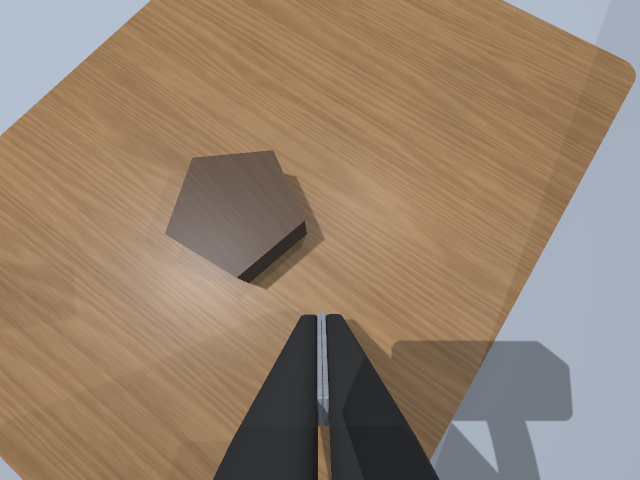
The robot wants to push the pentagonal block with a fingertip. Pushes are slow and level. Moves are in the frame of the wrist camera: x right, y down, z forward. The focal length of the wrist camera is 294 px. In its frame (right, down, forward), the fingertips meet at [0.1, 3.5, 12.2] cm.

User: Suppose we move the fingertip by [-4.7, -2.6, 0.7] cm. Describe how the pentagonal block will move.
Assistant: It slides, and turns clockwise by about 30° (seen from above).
